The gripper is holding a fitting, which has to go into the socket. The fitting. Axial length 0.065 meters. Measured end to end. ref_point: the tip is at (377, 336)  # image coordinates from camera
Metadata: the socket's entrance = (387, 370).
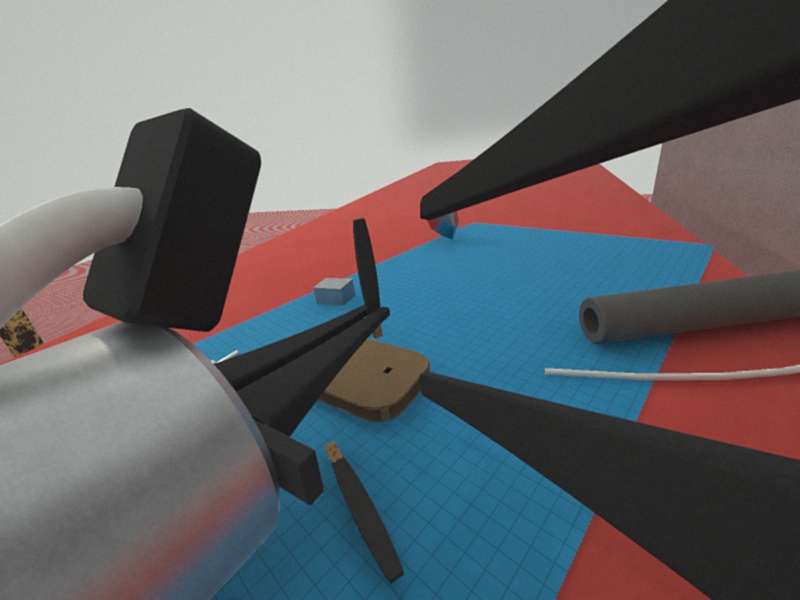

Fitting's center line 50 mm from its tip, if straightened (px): (363, 248)
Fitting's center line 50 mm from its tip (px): (363, 249)
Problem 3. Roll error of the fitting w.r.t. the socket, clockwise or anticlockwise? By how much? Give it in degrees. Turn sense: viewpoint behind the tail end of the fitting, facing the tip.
Unclear from this view: somewhere between 38° clockwise and 8° anticlockwise. I'd look again from closer, or from another side.
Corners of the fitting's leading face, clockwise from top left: (372, 336), (380, 333), (383, 336), (374, 339)
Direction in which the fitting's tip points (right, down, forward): [0.11, 0.90, 0.43]
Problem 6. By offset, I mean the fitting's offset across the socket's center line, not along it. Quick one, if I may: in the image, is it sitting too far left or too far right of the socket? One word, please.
left
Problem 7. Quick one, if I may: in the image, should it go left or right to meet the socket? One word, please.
right
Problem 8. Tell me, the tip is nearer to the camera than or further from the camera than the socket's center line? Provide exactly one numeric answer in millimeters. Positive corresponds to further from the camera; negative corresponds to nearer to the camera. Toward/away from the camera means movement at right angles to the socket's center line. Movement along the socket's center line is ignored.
-3.0
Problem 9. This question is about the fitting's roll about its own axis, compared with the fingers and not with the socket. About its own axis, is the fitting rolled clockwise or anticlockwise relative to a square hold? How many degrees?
Unclear from this view: somewhere between 65° clockwise and 19° clockwise. A closer look or another angle would help.
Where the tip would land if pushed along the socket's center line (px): (383, 374)
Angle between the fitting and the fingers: 87°
